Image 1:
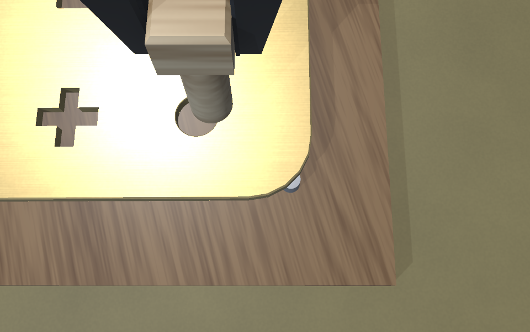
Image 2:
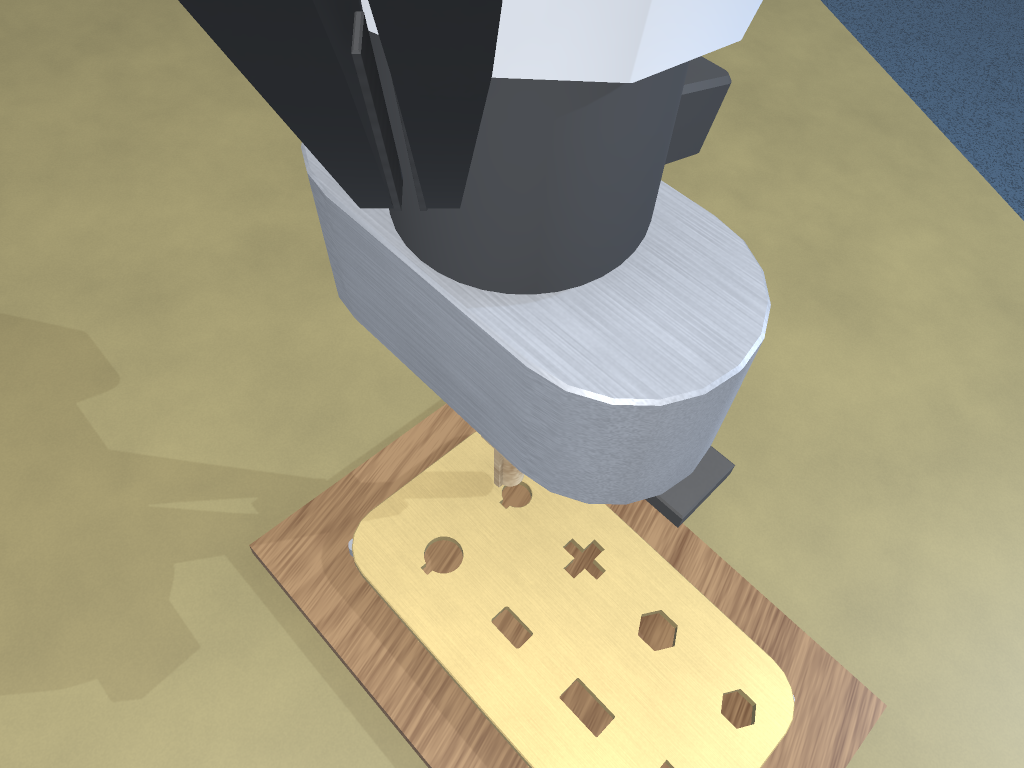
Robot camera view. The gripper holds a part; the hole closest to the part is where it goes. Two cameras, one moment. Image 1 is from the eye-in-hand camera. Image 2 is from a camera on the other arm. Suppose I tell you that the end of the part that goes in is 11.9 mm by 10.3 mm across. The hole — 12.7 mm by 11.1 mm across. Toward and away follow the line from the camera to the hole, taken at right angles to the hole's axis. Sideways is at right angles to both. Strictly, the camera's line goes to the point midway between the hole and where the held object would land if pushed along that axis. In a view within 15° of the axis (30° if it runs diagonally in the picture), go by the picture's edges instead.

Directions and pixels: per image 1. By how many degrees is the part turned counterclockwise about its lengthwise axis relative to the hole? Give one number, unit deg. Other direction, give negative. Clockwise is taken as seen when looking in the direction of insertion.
0
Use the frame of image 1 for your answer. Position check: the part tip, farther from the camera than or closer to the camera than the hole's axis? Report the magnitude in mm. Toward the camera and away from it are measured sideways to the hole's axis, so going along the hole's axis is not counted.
closer, 2.1 mm
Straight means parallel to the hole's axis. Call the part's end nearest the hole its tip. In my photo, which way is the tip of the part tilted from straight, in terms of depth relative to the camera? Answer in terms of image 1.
Toward the camera
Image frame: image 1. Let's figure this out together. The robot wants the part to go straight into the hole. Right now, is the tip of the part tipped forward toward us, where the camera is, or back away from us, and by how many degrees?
Forward toward us, 4 degrees.
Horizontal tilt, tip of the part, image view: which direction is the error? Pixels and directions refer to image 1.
Left
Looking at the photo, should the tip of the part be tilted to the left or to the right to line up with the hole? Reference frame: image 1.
To the right.
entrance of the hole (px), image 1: (196, 115)
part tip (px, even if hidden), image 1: (211, 105)
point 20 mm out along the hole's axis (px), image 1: (181, 83)
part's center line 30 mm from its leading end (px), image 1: (195, 33)
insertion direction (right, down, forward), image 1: [0.03, 0.25, 0.97]
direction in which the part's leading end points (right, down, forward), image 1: [0.00, 0.33, 0.95]
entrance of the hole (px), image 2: (516, 493)
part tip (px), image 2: (509, 474)
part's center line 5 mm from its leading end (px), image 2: (510, 467)
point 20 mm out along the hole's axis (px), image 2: (523, 466)
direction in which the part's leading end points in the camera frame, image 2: [-0.03, 0.55, 0.84]
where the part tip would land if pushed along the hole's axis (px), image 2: (507, 484)
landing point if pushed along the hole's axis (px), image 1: (215, 115)
